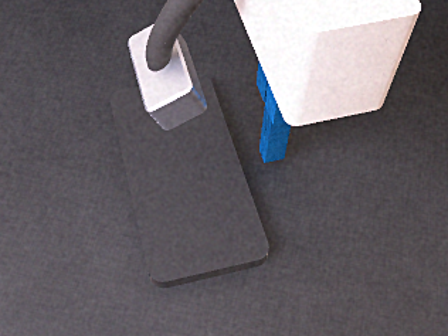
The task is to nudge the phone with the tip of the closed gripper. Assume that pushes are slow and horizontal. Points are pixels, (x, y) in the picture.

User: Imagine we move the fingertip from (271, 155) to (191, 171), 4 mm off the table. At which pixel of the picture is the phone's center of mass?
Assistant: (183, 170)

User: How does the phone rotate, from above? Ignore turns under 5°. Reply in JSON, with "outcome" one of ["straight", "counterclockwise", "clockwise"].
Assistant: {"outcome": "straight"}
